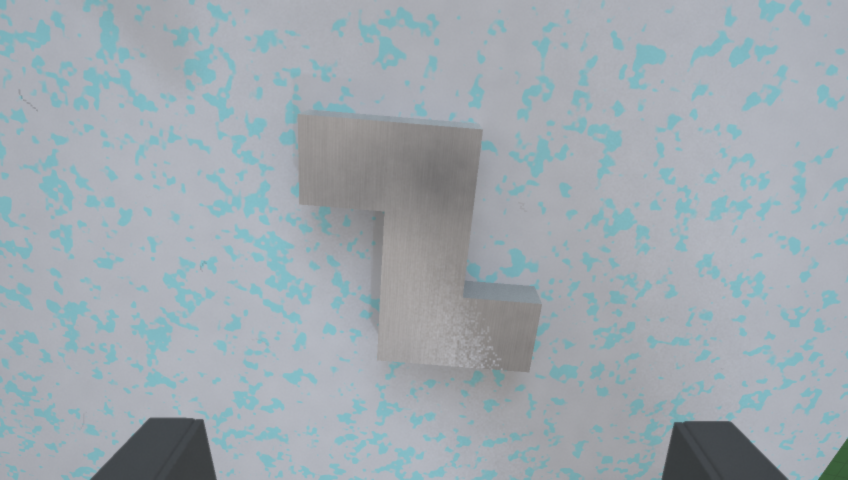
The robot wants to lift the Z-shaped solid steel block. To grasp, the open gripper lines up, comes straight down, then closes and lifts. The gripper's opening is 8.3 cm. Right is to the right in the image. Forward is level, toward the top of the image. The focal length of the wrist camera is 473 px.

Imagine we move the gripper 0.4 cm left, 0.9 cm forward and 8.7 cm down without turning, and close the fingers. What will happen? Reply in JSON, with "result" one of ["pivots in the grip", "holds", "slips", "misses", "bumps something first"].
{"result": "holds"}

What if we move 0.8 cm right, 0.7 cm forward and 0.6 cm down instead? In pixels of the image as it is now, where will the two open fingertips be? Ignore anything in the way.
(265, 415) and (697, 417)

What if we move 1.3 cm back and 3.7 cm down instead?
(282, 393) and (591, 395)
